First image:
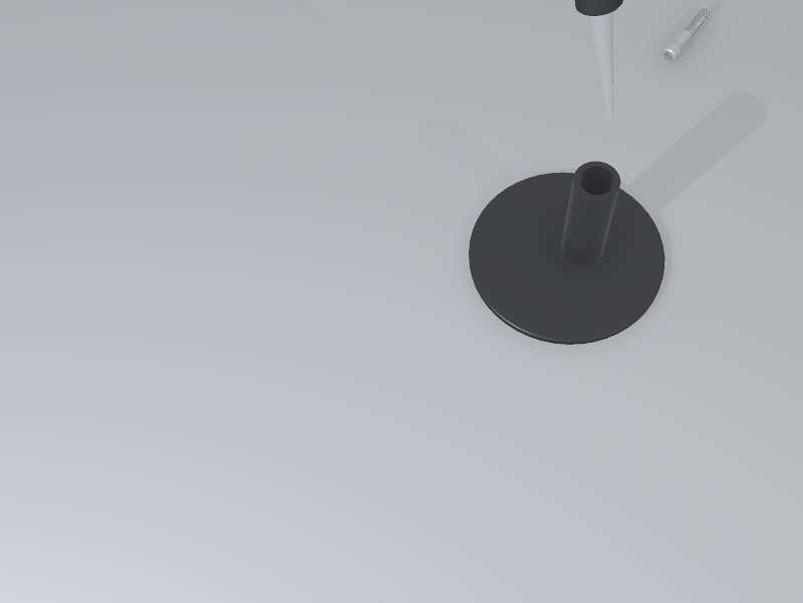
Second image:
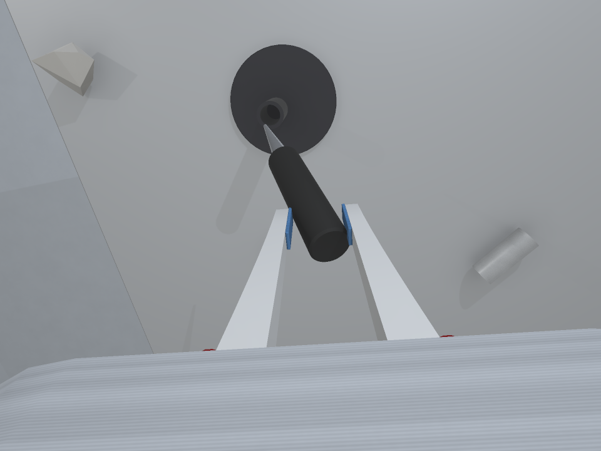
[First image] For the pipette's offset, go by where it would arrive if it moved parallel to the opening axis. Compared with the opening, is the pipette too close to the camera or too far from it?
Too far

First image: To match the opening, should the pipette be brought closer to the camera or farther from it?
Closer

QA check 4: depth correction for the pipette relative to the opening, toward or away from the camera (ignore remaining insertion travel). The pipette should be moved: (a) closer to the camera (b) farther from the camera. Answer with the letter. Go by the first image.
a

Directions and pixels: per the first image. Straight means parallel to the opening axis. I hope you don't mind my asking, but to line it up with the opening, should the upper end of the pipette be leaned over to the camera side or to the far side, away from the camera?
Camera side

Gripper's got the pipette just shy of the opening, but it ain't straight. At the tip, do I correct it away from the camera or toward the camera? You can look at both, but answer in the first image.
Away

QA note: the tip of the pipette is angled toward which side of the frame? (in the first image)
Right
